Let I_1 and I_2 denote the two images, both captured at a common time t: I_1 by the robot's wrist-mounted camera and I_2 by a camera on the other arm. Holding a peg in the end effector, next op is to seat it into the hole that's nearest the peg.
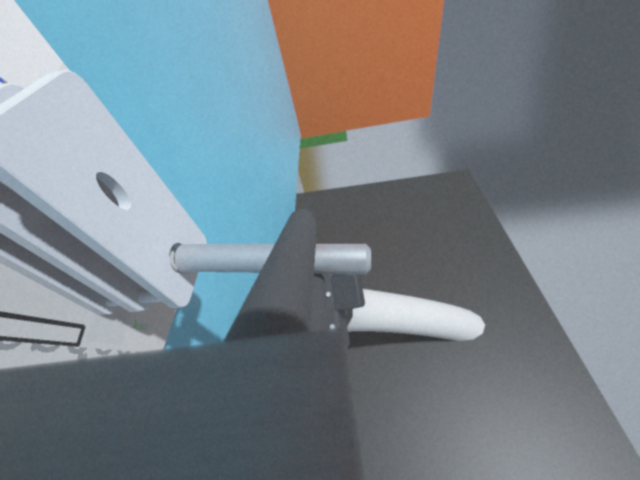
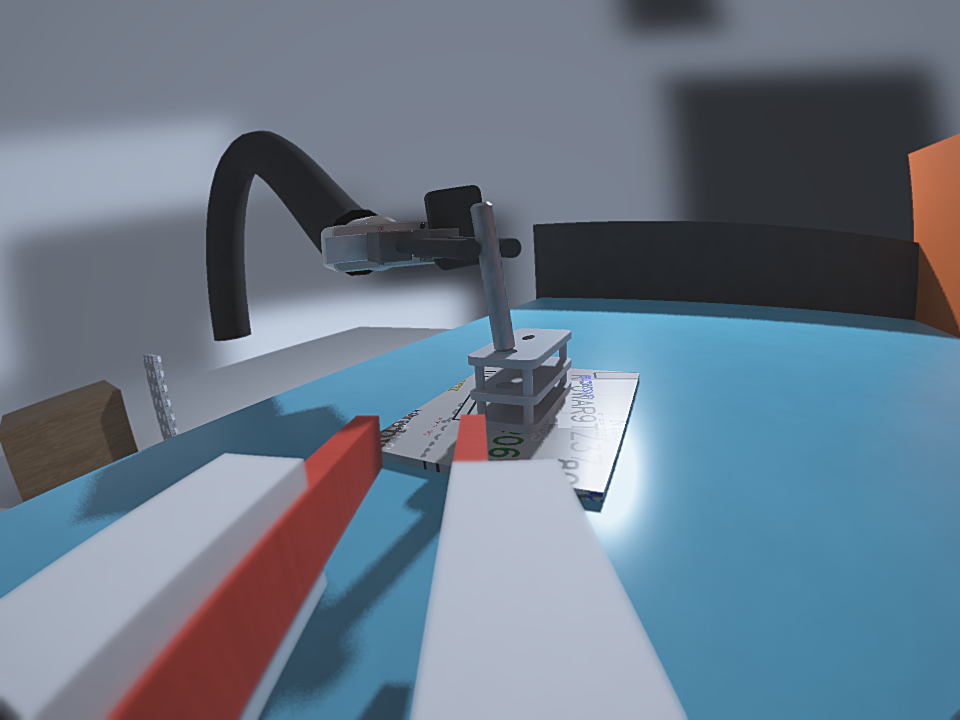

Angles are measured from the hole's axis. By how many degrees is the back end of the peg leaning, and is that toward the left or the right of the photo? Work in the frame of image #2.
6°, toward the left.
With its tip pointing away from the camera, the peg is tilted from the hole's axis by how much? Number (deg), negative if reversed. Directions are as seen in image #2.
1
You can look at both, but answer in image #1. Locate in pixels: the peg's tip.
(179, 257)
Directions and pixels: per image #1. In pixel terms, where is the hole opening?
(179, 257)
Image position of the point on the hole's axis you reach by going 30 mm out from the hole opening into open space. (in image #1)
(249, 249)
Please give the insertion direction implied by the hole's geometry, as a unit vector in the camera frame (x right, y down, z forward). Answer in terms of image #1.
[-0.98, 0.12, 0.14]
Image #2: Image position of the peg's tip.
(505, 350)
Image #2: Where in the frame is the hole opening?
(505, 351)
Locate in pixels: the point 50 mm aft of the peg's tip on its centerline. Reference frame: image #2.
(489, 253)
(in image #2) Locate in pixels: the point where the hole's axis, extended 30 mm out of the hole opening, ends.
(502, 293)
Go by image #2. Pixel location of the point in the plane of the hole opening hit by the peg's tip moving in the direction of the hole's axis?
(505, 351)
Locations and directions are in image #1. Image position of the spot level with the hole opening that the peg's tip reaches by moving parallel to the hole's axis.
(178, 258)
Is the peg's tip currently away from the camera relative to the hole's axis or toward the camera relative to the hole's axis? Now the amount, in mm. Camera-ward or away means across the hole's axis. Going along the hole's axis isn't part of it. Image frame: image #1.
toward, 0.5 mm
